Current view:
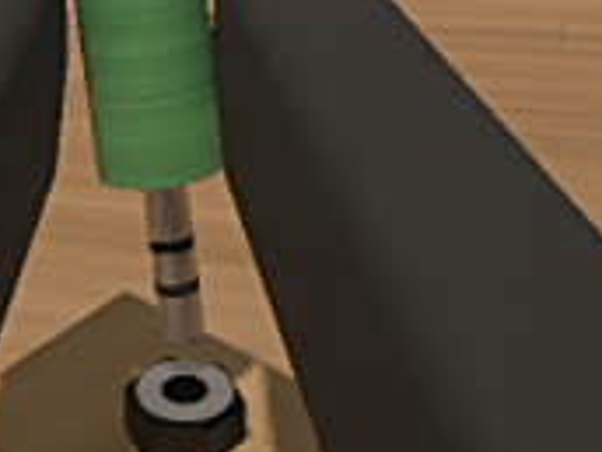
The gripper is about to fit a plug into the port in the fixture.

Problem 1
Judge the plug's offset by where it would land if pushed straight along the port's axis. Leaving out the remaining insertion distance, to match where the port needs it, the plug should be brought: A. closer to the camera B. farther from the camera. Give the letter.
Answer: A
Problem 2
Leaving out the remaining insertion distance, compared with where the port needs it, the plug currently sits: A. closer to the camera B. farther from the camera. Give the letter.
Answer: B
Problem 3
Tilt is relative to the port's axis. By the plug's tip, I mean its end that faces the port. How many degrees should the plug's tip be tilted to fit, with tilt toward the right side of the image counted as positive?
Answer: -7.6°
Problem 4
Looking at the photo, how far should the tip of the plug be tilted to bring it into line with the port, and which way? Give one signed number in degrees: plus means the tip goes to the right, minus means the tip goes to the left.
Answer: -7.6°
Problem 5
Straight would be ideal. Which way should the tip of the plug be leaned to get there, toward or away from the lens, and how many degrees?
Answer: Away from the lens, 14.2°
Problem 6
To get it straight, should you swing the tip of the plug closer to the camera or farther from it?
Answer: farther
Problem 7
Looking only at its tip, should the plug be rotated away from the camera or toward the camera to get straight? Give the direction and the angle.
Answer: Away from the camera, 14.2°
